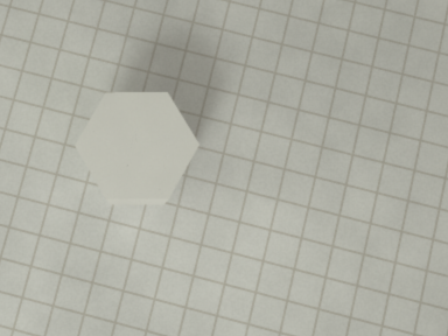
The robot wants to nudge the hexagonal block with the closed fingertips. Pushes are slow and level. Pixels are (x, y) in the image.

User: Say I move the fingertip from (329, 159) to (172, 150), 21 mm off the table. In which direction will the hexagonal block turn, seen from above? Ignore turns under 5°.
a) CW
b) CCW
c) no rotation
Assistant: c
